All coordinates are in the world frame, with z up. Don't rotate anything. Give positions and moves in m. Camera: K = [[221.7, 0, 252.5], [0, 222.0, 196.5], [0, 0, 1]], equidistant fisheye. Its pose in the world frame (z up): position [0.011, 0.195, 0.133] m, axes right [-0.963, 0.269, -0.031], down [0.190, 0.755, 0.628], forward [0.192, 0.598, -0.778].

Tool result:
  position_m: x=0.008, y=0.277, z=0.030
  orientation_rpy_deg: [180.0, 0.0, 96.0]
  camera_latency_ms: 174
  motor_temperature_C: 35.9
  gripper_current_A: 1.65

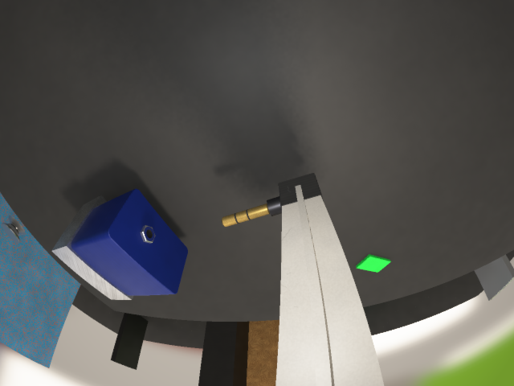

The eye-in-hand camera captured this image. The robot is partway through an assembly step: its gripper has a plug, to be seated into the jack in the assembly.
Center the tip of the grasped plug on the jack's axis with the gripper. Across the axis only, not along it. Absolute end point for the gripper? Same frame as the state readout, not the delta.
x=0.009, y=0.272, z=0.028
